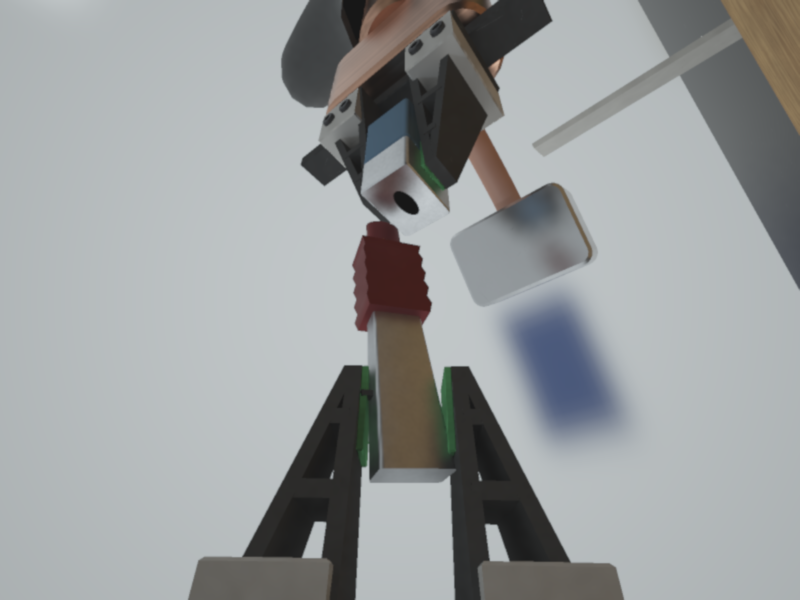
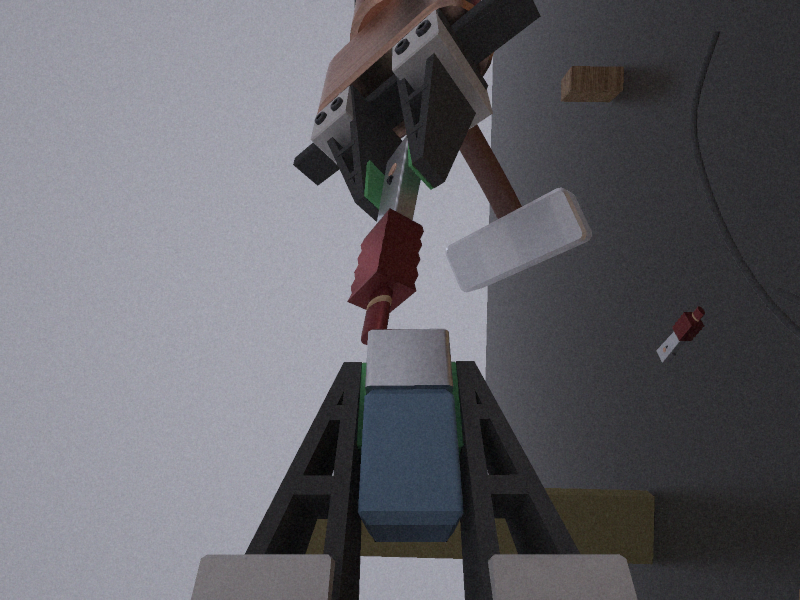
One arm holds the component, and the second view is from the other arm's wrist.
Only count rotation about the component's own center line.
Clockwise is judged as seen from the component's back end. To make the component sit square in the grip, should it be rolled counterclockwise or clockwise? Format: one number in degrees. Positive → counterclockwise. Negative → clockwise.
+19

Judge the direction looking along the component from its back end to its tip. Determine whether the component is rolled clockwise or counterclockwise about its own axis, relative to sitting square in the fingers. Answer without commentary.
clockwise

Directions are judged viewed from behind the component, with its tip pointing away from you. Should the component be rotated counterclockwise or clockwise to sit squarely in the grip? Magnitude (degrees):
counterclockwise, 19 deg
